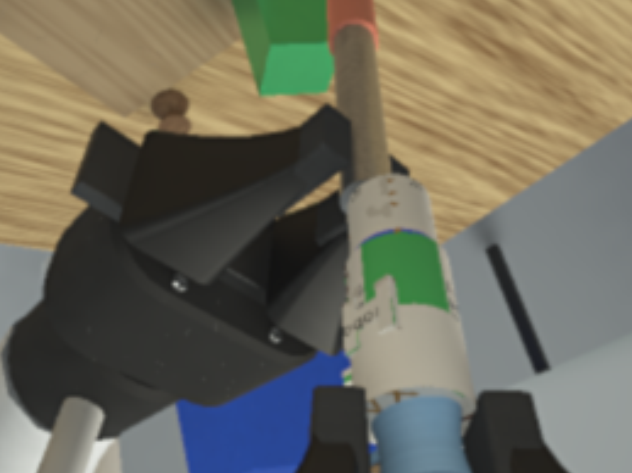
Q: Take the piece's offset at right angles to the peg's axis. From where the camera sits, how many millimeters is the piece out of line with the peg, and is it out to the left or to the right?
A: 4.7 mm, to the right
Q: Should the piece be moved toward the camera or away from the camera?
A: toward the camera
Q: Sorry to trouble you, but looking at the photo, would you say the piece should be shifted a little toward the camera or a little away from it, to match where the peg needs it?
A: toward
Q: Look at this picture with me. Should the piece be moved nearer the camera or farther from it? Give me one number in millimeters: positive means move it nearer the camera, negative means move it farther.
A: +2.3 mm
